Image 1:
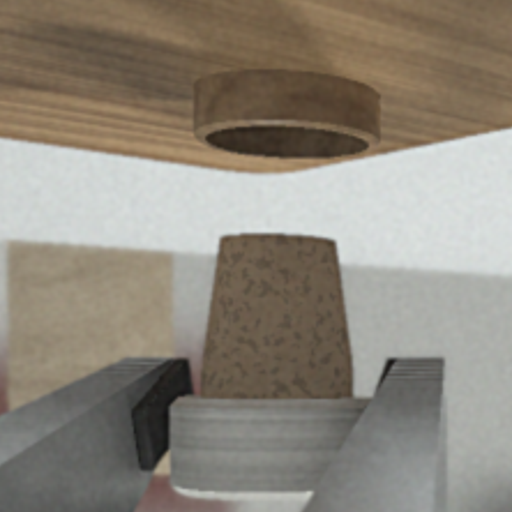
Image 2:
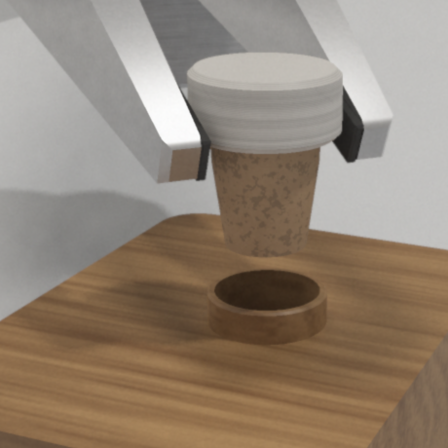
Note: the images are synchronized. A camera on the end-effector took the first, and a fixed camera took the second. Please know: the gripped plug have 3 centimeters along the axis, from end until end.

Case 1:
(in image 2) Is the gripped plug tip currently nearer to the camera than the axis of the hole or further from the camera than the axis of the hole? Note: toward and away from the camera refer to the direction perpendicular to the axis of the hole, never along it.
nearer
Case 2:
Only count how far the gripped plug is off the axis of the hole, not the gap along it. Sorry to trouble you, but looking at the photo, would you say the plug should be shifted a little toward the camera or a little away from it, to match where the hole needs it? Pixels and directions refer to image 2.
away
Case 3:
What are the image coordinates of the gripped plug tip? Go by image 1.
(278, 239)
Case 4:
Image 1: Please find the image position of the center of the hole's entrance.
(288, 143)
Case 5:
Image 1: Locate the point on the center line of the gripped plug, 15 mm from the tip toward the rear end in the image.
(278, 365)
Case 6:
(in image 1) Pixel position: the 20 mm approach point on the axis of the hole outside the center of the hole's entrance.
(289, 317)
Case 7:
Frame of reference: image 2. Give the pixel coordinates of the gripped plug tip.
(265, 242)
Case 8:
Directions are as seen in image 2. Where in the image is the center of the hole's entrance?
(267, 289)
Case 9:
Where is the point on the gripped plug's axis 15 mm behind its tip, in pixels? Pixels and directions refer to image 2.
(265, 156)
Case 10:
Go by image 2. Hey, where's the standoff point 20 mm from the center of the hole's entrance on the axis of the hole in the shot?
(267, 179)
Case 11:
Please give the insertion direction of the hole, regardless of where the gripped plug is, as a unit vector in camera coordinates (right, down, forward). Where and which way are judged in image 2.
[-0.03, 0.94, 0.33]
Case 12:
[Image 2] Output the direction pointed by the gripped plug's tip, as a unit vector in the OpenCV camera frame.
[-0.02, 0.94, 0.33]
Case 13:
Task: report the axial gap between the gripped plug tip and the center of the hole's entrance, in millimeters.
11 mm
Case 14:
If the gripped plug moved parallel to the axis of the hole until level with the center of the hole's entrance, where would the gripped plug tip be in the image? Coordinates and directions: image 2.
(265, 300)
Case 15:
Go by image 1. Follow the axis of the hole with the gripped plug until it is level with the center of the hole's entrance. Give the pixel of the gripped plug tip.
(278, 150)
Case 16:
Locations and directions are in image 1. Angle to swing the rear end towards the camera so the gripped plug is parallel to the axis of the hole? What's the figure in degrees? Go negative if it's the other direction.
0
